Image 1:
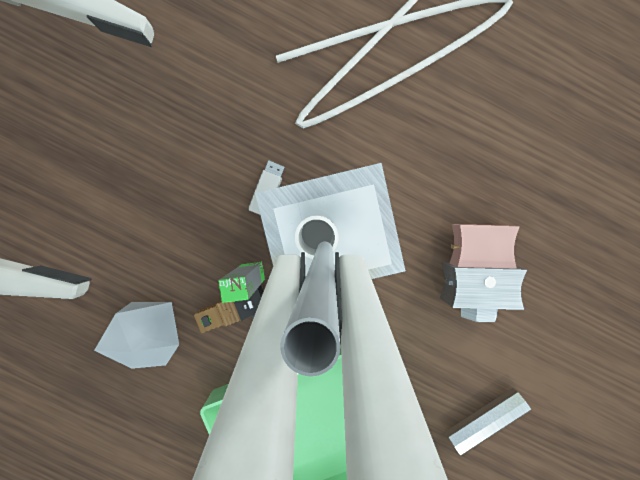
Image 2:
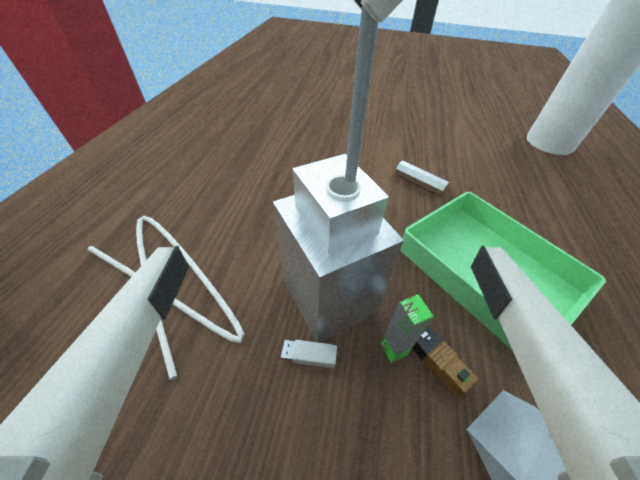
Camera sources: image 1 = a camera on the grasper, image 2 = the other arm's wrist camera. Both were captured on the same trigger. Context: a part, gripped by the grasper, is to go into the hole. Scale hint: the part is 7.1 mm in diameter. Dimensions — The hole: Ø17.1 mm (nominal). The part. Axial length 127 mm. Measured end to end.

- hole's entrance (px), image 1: [316, 237]
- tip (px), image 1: [324, 249]
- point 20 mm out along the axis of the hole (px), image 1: [316, 241]
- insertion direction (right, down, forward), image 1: [0.00, -0.08, 1.00]
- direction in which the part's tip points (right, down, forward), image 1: [0.03, -0.07, 1.00]
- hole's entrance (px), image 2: [343, 185]
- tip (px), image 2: [350, 178]
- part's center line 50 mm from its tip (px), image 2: [360, 91]
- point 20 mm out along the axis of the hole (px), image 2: [346, 155]
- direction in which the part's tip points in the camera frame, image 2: [-0.04, 0.64, 0.77]
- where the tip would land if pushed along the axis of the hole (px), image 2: [350, 180]
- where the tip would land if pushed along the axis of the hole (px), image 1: [324, 248]
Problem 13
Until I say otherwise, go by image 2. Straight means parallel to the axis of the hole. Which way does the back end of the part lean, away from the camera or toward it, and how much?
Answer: Toward the camera, 2 degrees.
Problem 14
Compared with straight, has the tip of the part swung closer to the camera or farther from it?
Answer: farther
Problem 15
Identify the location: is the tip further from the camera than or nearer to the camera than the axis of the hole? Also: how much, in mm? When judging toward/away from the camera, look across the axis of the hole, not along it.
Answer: further, 5 mm
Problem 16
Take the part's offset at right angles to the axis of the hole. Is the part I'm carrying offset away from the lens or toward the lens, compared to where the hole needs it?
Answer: It's offset away from the lens.
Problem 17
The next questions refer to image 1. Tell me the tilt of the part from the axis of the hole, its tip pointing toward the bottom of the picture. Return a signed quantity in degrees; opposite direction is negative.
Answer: +1
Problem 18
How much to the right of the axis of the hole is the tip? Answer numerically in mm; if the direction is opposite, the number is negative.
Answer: +4
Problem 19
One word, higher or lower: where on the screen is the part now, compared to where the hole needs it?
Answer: lower
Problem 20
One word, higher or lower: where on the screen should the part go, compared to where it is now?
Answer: higher
